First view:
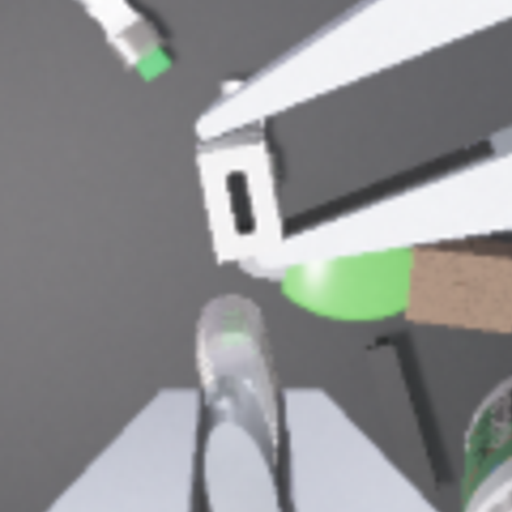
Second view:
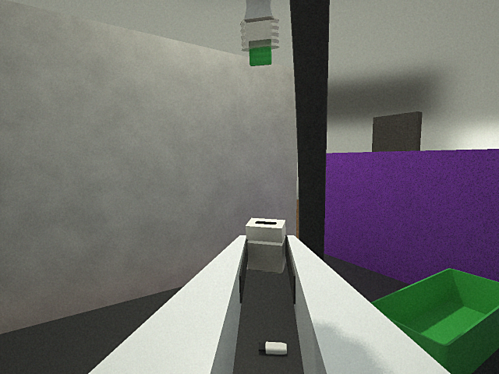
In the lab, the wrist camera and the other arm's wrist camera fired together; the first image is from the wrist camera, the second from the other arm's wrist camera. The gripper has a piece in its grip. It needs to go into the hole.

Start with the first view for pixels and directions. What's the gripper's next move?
Twist the piece 3 degrees clockwise, as seen from its back end. Then guide it straight in.

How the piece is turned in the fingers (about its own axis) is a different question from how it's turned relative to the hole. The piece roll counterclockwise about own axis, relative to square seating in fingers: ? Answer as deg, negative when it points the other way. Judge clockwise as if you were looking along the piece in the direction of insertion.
13
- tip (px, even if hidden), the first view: [241, 347]
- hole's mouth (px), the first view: [240, 203]
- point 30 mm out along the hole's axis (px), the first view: [241, 253]
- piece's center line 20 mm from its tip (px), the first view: [241, 413]
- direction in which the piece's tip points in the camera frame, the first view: [0.07, -0.18, 0.98]
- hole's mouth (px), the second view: [265, 222]
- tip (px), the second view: [260, 65]
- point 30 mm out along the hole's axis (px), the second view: [263, 160]
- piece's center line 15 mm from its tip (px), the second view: [259, 24]
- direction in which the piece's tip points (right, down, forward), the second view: [0.05, 0.97, 0.26]
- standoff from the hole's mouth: 70 mm
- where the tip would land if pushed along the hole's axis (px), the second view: [265, 222]
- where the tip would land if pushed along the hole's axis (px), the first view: [240, 202]

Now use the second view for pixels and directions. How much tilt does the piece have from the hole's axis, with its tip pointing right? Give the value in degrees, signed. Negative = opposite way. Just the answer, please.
0
